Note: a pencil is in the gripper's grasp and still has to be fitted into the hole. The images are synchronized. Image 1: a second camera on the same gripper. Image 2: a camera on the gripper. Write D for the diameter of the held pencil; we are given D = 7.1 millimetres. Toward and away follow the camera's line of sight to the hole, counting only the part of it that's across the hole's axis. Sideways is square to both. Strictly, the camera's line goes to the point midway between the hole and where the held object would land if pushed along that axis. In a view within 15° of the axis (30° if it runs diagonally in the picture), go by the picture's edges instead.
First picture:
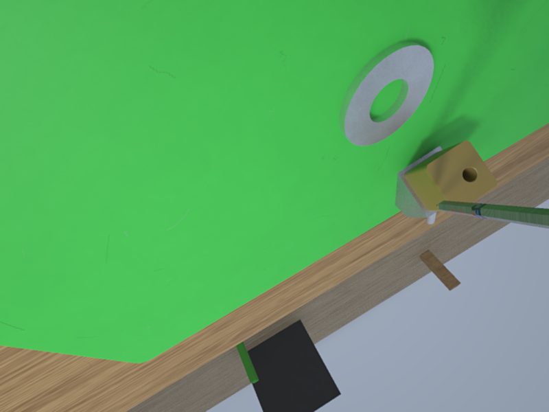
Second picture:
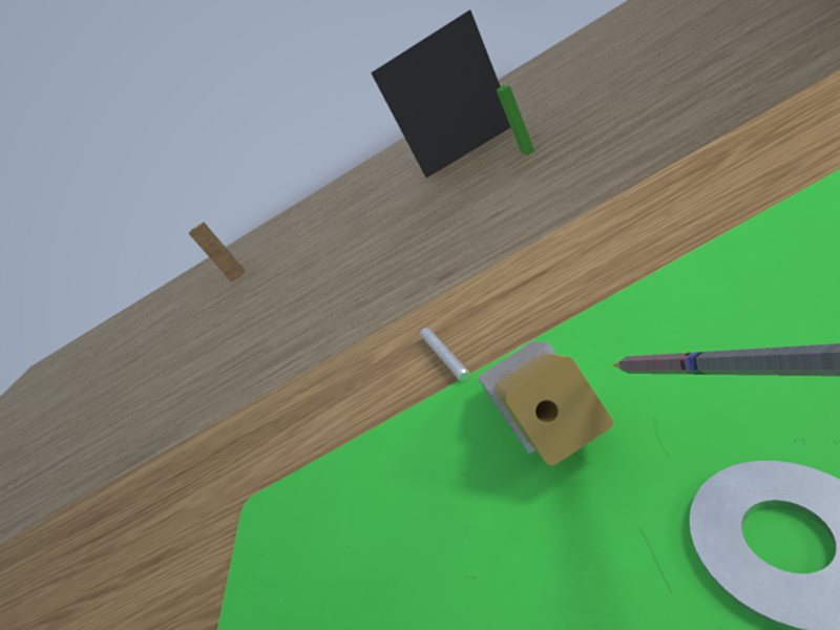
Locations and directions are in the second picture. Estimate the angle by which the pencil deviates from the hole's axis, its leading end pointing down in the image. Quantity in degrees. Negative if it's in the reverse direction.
+6.9

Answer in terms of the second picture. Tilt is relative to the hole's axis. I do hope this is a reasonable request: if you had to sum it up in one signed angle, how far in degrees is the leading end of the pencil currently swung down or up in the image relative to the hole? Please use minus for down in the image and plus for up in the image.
-6.9°
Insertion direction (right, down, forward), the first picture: [0.02, 0.04, 1.00]

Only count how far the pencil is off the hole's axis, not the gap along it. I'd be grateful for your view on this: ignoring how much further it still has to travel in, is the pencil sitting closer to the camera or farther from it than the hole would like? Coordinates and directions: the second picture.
farther

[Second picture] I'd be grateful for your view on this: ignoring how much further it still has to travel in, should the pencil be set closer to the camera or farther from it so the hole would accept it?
closer
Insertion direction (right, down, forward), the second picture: [0.02, 0.04, 1.00]
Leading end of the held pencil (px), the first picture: (437, 205)
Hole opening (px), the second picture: (546, 411)
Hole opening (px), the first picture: (470, 174)
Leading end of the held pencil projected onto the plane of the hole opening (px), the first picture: (431, 205)
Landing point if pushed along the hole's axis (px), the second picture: (607, 363)

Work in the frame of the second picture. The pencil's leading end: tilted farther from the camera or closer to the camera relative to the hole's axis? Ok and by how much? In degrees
Closer, 3.6°

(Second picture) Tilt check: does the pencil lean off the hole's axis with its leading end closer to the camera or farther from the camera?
Closer

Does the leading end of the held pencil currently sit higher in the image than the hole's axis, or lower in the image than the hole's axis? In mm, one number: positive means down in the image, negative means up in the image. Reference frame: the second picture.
-29.5

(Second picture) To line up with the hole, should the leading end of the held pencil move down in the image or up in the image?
Down
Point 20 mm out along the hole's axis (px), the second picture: (560, 421)
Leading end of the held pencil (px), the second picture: (614, 365)
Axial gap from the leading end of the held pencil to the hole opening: 7.6 mm
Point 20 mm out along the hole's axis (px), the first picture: (491, 169)
